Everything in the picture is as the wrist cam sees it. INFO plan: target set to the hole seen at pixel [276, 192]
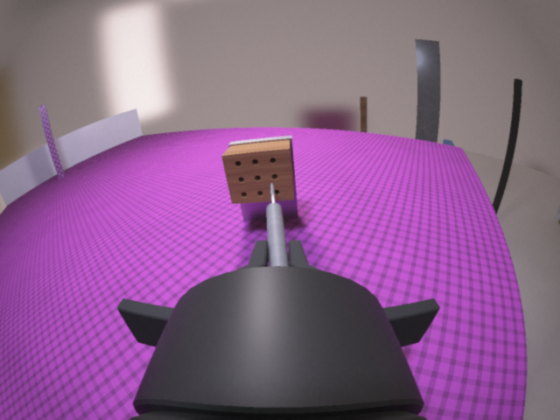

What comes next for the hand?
Tilt the gripped probe's tail end 7° left and 2° towards the camera, pivoting on its leading end. Shift the gripped probe 5.2 mm right and 8.7 mm away from the camera. Then push it straight in.

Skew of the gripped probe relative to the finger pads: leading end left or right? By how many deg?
4° left
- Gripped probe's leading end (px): [271, 183]
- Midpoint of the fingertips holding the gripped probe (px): [278, 248]
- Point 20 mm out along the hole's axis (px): [275, 204]
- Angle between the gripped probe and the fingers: 13°
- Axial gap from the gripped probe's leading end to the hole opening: 1.8 mm
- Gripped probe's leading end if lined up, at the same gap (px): [276, 193]
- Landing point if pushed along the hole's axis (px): [272, 182]
